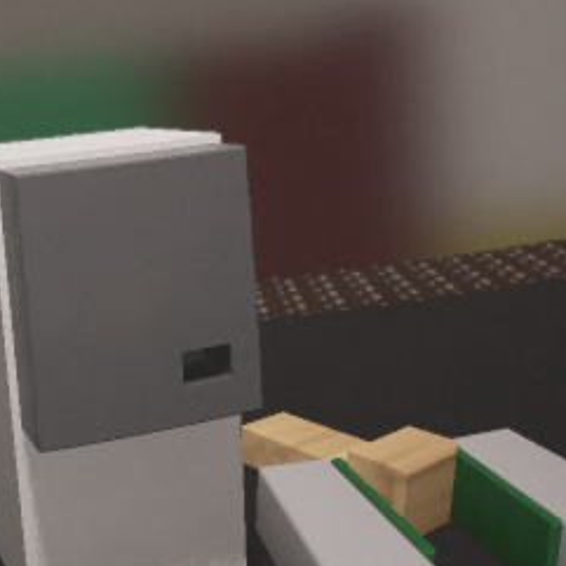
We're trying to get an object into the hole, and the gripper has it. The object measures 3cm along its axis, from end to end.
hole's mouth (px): (207, 365)
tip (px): (263, 437)
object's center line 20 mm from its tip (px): (367, 477)
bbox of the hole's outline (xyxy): [181, 342, 232, 387]
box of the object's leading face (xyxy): [240, 411, 285, 463]
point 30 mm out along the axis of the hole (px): (286, 412)
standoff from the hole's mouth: 31.1 mm
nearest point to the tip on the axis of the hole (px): (289, 414)
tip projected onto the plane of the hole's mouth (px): (184, 383)
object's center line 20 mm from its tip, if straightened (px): (330, 481)
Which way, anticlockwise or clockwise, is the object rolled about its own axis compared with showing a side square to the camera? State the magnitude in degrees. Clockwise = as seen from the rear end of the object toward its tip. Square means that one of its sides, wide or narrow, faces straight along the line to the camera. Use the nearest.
30° anticlockwise
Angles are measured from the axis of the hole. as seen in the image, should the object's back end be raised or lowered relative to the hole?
it should be raised.
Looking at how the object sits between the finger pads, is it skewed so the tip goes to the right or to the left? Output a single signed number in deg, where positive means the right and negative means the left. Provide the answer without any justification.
-27
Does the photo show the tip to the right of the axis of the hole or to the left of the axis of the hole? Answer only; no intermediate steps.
left
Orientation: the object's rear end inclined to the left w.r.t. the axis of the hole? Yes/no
no
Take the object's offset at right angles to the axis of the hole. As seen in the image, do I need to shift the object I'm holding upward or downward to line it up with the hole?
upward
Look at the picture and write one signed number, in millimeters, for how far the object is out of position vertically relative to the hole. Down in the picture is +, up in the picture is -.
+2.9 mm
